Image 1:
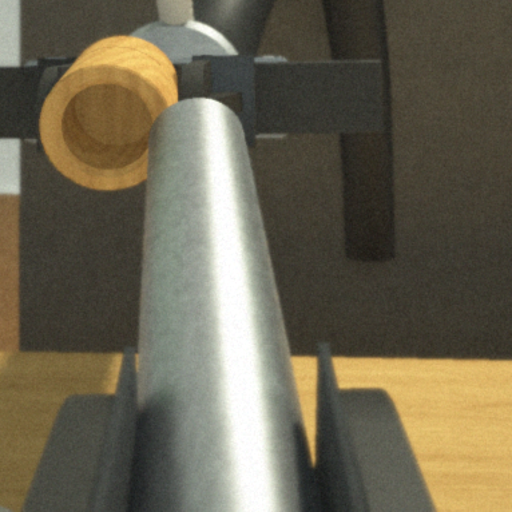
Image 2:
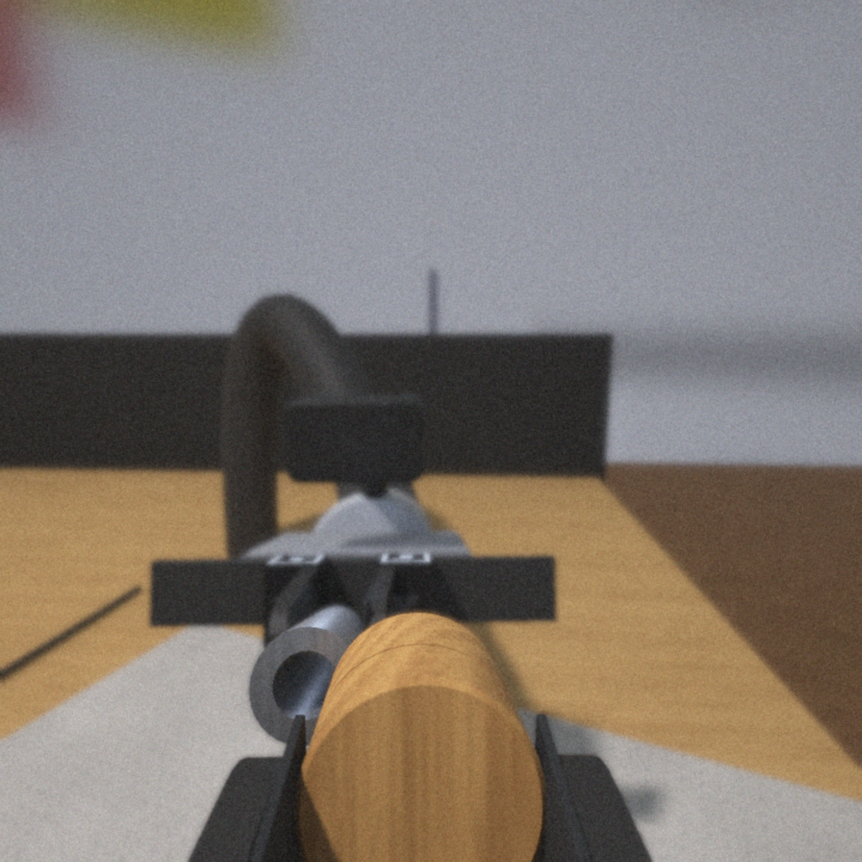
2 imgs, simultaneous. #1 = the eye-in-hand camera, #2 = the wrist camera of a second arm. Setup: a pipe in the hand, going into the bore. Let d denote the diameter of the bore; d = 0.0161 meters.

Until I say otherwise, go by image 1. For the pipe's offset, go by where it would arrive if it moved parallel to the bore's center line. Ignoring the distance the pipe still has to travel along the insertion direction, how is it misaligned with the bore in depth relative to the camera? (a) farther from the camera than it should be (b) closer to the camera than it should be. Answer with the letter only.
b
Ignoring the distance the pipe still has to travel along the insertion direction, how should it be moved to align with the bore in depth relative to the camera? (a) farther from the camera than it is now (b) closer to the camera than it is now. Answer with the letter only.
a
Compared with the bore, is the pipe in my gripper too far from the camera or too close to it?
It's too close to the camera.
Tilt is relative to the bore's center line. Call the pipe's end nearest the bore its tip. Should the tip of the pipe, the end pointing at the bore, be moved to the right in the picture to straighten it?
Yes
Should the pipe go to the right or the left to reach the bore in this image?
The left
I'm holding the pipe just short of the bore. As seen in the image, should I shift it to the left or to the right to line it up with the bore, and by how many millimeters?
To the left, 15 mm
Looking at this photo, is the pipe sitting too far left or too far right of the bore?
It's sitting too far right.
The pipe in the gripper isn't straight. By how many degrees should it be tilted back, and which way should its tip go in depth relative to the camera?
10°, tip away from the camera
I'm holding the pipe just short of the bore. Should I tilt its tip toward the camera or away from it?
Away from the camera.
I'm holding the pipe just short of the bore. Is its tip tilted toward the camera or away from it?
Toward the camera.
